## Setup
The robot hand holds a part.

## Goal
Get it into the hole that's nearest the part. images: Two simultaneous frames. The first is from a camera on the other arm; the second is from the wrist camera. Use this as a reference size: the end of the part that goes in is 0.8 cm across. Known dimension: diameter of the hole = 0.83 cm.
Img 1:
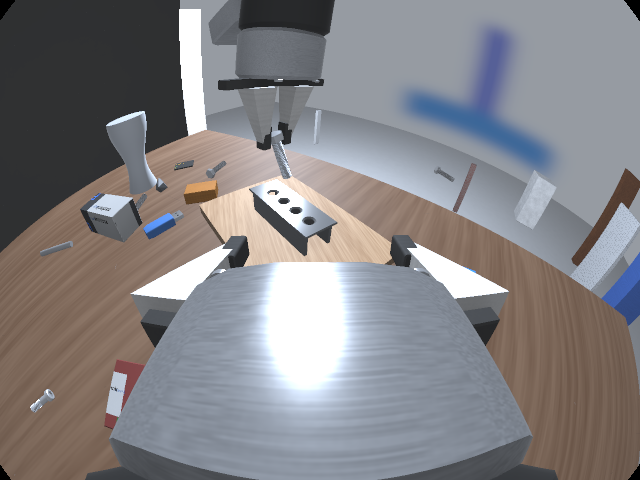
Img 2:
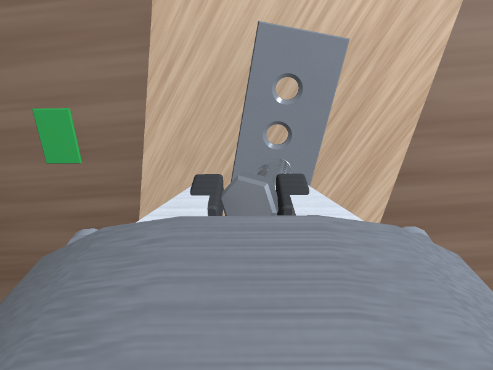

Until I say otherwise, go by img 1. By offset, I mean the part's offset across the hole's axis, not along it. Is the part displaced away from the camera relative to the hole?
No
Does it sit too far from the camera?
No.
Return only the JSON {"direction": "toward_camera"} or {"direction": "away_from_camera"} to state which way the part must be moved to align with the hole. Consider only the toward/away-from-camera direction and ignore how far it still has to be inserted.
{"direction": "away_from_camera"}
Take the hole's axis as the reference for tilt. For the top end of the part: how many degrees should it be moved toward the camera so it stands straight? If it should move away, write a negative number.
-3°
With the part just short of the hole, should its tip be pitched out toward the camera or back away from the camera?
Out toward the camera
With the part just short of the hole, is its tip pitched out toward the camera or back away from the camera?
Back away from the camera
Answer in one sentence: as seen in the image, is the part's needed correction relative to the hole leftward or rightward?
Its needed correction is leftward.
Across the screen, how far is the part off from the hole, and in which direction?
3.1 mm to the right
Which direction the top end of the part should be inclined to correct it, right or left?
It should be inclined to the right.
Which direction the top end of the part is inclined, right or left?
It is inclined to the left.
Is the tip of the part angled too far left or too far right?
Too far right
